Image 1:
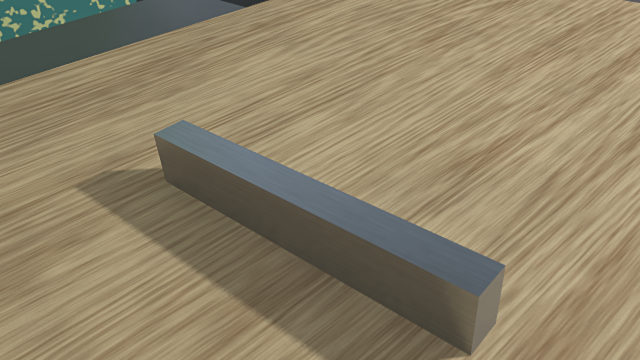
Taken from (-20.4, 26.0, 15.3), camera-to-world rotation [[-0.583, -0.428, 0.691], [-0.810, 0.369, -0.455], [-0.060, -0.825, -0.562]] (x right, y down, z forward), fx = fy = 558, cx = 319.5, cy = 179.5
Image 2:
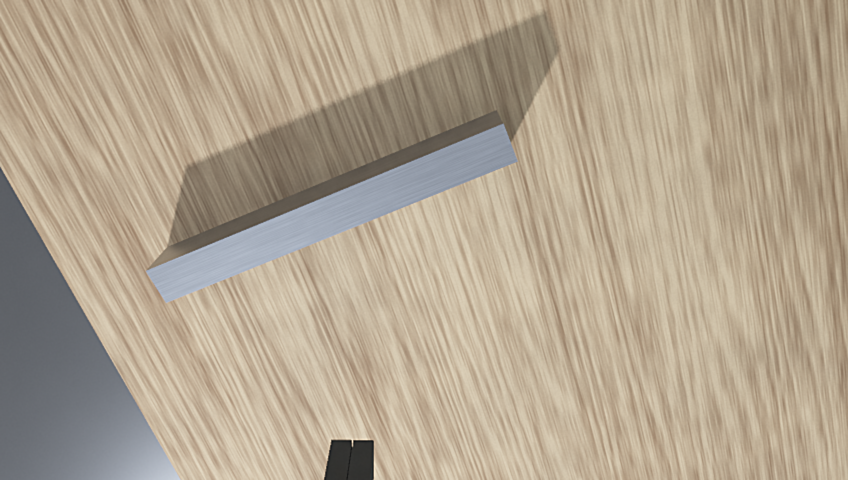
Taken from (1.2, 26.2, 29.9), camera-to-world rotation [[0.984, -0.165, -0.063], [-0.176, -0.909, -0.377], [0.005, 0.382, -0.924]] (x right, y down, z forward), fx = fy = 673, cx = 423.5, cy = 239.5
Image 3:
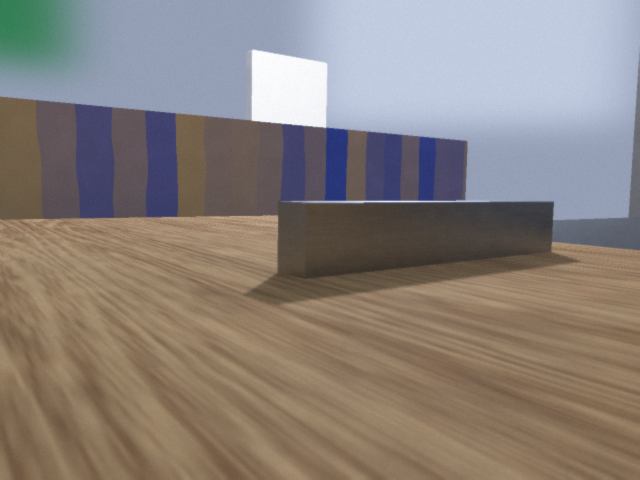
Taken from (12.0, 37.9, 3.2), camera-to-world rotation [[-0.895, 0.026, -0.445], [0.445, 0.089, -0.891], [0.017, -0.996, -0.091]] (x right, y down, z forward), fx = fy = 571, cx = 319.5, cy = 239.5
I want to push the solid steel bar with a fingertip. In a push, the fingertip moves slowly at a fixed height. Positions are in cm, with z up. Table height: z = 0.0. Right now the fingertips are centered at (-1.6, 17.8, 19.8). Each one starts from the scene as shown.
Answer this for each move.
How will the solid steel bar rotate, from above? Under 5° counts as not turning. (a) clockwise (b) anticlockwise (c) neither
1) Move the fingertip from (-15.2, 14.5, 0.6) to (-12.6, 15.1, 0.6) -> c
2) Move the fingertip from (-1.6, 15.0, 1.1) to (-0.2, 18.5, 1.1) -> b
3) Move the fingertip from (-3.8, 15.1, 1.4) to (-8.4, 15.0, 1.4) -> c
